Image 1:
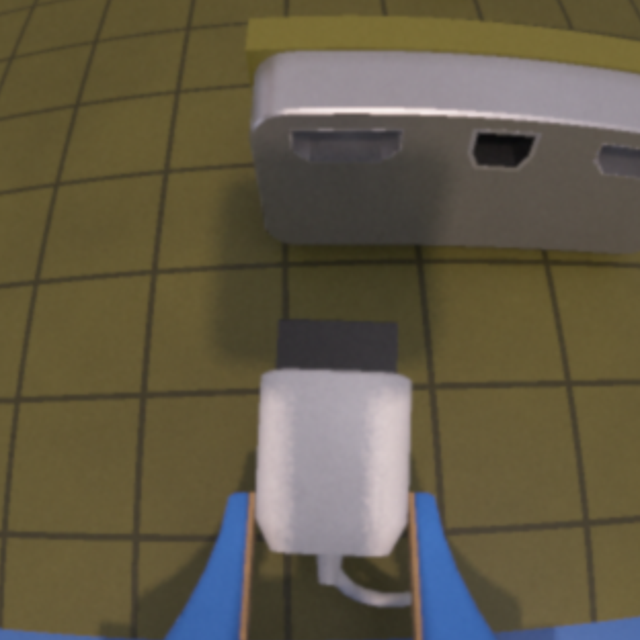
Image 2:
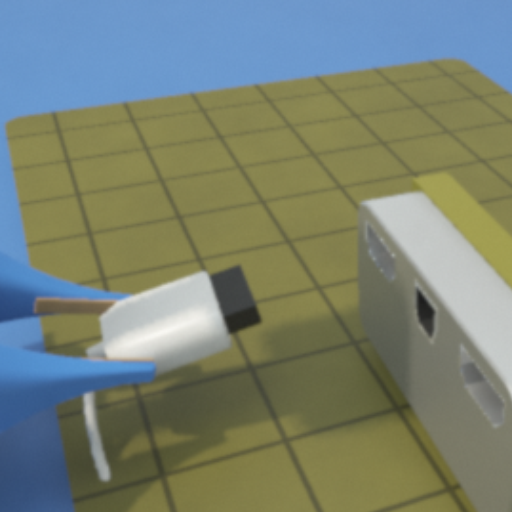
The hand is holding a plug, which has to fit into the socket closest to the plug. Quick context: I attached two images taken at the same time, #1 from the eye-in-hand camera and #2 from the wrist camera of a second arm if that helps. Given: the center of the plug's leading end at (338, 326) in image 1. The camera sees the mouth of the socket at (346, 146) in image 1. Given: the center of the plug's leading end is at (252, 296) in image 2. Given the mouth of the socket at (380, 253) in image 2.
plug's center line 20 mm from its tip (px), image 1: (334, 429)
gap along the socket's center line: 39.6 mm
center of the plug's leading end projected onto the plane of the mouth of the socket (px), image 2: (377, 270)
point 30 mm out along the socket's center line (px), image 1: (349, 263)
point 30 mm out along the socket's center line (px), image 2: (284, 272)
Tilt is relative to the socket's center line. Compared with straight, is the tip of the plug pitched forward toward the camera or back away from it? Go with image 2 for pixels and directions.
The tip is pitched forward toward the camera.
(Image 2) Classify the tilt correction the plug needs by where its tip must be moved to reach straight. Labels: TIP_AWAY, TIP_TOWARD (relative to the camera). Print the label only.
TIP_AWAY
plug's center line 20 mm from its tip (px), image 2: (186, 319)
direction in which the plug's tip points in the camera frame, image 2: [0.92, -0.34, 0.19]
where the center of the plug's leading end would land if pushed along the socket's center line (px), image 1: (336, 167)
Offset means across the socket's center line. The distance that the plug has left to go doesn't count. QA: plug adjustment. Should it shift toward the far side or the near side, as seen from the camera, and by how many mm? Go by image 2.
Near side, 5.9 mm
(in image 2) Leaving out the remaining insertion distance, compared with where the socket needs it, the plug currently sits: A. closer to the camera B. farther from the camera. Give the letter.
B
